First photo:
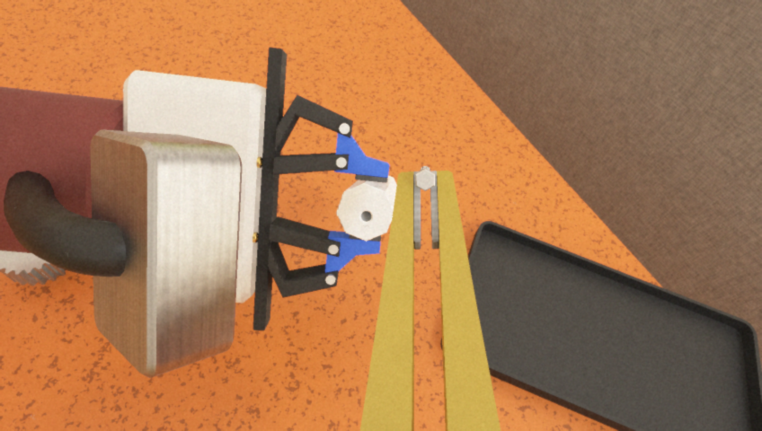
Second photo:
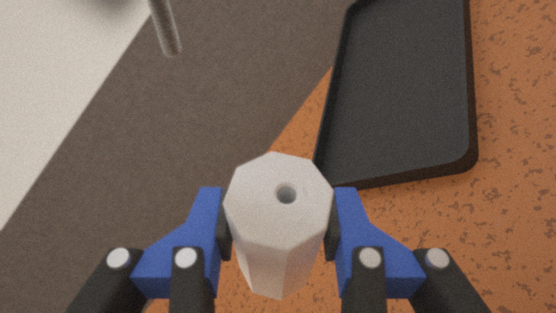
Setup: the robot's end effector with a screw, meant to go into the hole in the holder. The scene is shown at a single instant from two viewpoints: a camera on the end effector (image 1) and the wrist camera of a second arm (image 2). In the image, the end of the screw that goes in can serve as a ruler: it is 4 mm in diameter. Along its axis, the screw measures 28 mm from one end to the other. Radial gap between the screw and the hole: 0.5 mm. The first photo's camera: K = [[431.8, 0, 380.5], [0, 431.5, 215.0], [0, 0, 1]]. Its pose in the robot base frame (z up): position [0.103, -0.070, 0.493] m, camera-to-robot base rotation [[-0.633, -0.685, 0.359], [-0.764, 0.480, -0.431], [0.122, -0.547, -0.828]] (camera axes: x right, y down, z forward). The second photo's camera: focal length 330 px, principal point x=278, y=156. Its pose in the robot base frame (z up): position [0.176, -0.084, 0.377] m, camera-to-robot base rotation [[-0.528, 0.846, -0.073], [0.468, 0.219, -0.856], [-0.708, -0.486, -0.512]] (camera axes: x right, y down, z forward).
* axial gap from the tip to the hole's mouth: 21.8 mm
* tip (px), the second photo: x=172, y=52
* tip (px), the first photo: x=425, y=171
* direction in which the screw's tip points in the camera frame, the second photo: [-0.02, 0.56, 0.83]
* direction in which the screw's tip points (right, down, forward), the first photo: [0.10, -0.20, 0.97]
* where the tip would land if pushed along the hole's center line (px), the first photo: x=425, y=165
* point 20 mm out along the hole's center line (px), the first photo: x=359, y=226
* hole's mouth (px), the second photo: x=286, y=193

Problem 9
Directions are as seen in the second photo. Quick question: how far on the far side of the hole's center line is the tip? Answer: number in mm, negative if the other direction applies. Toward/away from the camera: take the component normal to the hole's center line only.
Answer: +27.6

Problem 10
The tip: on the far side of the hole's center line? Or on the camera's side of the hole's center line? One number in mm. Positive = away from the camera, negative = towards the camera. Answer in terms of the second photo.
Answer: +27.6
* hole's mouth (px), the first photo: x=366, y=216
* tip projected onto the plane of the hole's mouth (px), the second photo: x=192, y=117
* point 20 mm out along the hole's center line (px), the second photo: x=291, y=142
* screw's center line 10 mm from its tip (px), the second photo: x=160, y=9
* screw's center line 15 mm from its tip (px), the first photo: x=425, y=175
